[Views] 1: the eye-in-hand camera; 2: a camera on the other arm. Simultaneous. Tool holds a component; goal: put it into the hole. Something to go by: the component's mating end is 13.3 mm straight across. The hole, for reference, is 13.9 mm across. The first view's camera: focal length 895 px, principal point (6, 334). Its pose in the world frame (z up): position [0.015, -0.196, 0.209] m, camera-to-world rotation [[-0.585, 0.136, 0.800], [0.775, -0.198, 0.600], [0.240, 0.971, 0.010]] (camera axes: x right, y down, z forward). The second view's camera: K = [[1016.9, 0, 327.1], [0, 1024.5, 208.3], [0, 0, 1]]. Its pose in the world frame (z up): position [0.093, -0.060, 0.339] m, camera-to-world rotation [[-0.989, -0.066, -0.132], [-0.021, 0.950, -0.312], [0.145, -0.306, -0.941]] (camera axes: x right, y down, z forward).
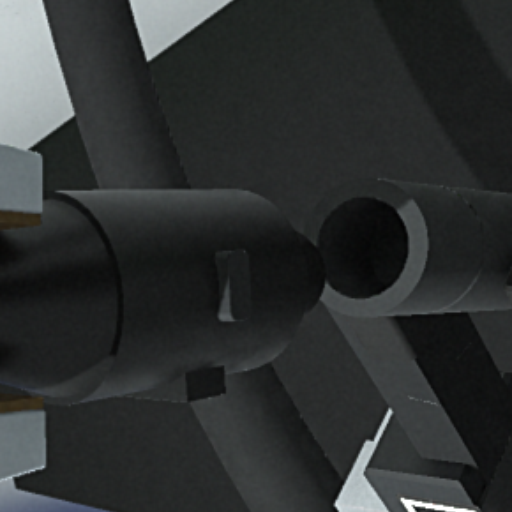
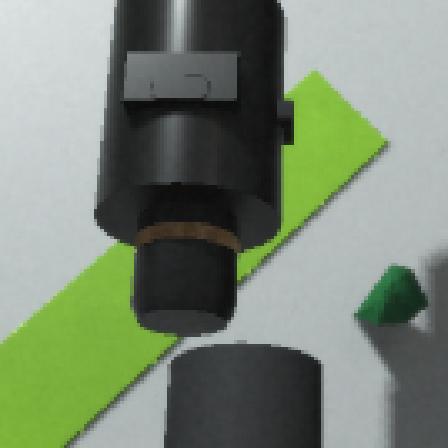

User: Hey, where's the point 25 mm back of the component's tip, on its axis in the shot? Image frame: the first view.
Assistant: (171, 286)
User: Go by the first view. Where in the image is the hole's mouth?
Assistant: (360, 247)
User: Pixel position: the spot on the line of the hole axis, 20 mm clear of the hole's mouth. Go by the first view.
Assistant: (270, 245)
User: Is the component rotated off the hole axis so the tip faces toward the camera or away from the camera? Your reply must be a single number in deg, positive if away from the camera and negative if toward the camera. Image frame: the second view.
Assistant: +3.4
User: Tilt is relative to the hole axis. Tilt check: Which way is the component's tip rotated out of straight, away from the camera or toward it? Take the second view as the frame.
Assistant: The tip is rotated 3.4° away from the camera.
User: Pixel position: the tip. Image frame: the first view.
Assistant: (291, 274)
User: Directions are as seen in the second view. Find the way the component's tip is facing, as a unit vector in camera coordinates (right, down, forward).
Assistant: [0.00, 0.91, -0.40]
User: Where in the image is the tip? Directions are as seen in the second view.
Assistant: (182, 323)
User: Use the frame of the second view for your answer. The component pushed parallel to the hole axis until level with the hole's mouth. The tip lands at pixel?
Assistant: (180, 360)
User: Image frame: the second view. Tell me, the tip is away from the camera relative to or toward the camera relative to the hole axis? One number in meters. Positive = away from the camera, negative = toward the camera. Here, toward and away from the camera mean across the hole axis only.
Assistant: -0.002
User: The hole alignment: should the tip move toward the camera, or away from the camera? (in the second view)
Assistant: away
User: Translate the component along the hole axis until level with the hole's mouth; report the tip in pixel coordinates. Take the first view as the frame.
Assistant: (311, 274)
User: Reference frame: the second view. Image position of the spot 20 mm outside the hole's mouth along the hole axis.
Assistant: (251, 226)
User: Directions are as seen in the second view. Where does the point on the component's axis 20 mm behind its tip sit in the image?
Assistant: (191, 179)
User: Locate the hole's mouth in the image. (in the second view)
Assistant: (246, 368)
